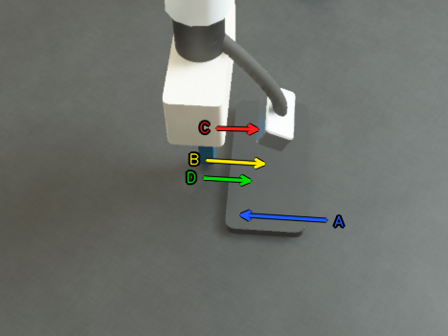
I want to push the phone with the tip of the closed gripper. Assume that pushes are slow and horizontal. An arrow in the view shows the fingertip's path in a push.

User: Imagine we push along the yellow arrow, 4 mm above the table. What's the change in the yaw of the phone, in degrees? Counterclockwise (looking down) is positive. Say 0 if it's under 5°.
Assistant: 0
